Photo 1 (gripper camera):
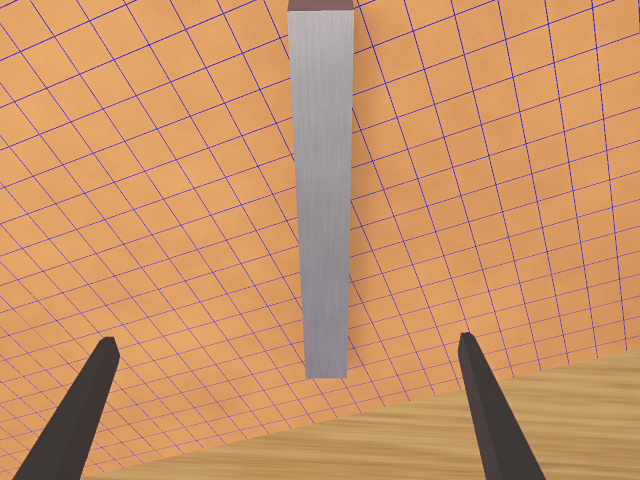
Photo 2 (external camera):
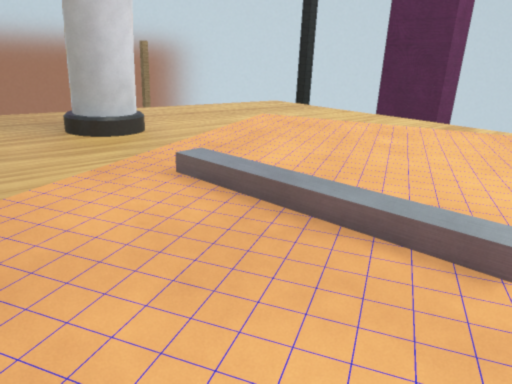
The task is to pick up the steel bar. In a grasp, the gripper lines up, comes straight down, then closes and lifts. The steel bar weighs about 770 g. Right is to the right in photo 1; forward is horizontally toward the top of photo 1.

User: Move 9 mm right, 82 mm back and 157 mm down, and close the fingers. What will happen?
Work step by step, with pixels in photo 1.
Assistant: Open fingertips: [248, 228] and [397, 225]
Their height above the table: 6 mm
Way in: clear.
The fingers overlap it by 10 mm from their tips.
Width at the pads: 26 mm
Once gripped, the pads press on it head-on.
Weight: about 770 g
Center of mass: [324, 228], 0 mm horizontally from the middle of where it's gripped
The pads can hold that.
Answer: It's held firmly, and lifts cleanly.
